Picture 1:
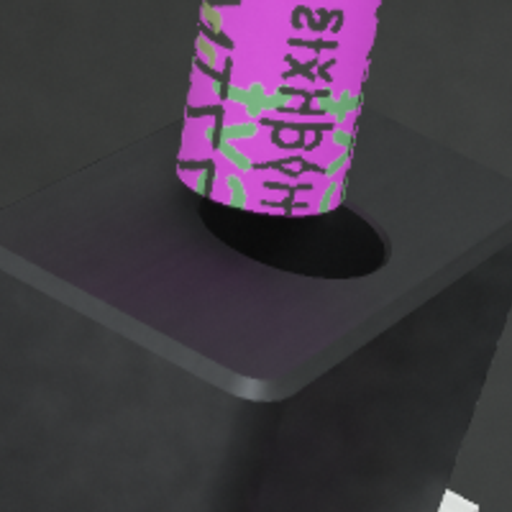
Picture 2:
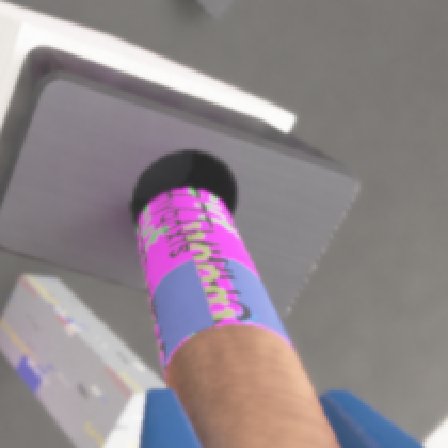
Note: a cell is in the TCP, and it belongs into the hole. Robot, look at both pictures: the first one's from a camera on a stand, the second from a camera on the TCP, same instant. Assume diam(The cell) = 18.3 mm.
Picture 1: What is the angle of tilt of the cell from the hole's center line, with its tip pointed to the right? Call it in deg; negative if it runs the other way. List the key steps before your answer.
Tip at (260, 185)
10 mm back along its center line: (275, 96)
If it were straight, that would be at (283, 102)
The difference has a component of 9.7 px to the left
At about 9.49 px/mm, that's 9.7 / 9.49 = 1.0 mm
Its rear end leans asin(1.0 / 10) = 6° that way, so its tip points to the right
=> 6
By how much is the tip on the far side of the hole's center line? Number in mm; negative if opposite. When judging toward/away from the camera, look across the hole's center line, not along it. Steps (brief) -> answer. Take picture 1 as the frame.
Picture 1: tip at (260, 185), hole at (294, 224)
Picture 2: tip at (182, 229), hole at (183, 202)
Let g be the gap along the axis, d the offset away from picture 1's camera, and s the offset to the right in picture 1
s ≈ -4.7 mm
In picture 1 it looks 2.9 mm out along the axis: 0.9 g + 0.44 d = 2.9
In picture 2 it looks -3.4 mm across the axis (right is positive): -0.81 d + 0.59 s = -3.4
Solving: g = 2.8 mm, d = 0.8 mm
=> 0.8
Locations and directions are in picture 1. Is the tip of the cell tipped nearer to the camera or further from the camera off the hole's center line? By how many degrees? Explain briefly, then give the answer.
If it were straight, the cell would be seen about 64° from end-on
It's seen about 71° from end-on
Its rear end leans 71 - 64 = 7° further from the camera, so its tip points nearer to the camera
=> Nearer, 7°
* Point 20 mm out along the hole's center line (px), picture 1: (343, 57)
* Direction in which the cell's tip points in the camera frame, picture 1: [-0.17, 0.86, 0.48]
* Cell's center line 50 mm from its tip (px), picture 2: (242, 412)
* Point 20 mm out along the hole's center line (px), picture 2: (215, 242)
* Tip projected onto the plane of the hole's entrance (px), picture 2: (178, 223)
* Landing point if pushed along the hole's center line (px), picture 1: (253, 208)
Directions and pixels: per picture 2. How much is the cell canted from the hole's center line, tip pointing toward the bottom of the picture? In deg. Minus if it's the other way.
-6
